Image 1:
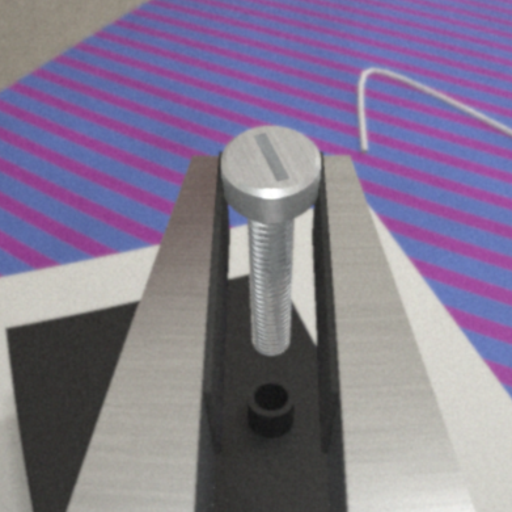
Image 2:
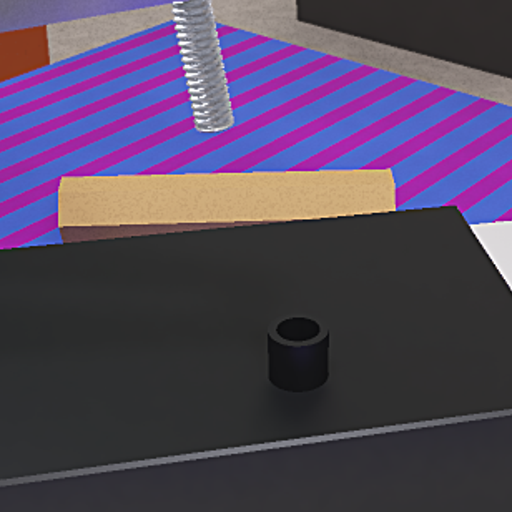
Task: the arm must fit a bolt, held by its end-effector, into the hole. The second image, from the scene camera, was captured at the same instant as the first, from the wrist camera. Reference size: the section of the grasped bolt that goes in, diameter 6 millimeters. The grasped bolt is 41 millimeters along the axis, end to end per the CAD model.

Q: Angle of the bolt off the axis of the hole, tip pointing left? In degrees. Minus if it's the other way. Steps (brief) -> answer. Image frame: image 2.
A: Tip at [215, 125]
10 mm back along its center line: [202, 62]
If it were straight, that would be at [212, 62]
The difference has a component of 10.1 px left
At about 6.95 px/mm, that's 10.1 / 6.95 = 1.5 mm
Its top leans asin(1.5 / 10) = 9° that way, so its tip points right
Answer: -9
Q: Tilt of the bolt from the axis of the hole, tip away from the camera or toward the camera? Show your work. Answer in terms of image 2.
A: If it were straight, the bolt would be seen about 66° from end-on
It's seen about 69° from end-on
Its top leans 69 - 66 = 3° away from the camera, so its tip points toward the camera
Answer: toward
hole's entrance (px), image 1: [271, 396]
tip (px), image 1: [271, 340]
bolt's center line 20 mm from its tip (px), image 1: [271, 267]
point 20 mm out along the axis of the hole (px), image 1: [271, 337]
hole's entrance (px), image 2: [298, 329]
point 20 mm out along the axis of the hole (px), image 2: [297, 219]
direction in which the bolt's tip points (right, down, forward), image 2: [0.12, 0.89, 0.43]
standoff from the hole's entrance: 34.6 mm
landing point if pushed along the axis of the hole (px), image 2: [222, 322]
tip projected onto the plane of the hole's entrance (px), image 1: [270, 448]
